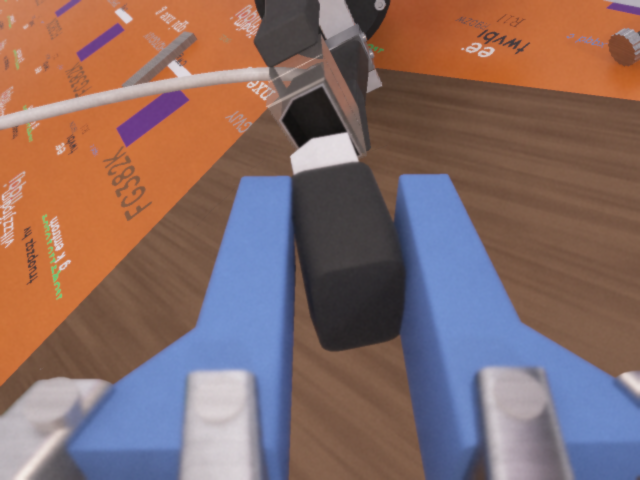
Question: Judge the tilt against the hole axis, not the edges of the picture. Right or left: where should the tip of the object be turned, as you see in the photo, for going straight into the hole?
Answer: right

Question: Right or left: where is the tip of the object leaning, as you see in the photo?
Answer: left

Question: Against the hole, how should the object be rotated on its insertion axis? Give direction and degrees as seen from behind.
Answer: Anticlockwise 21.5°

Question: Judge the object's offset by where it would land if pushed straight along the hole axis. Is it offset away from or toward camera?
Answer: Toward
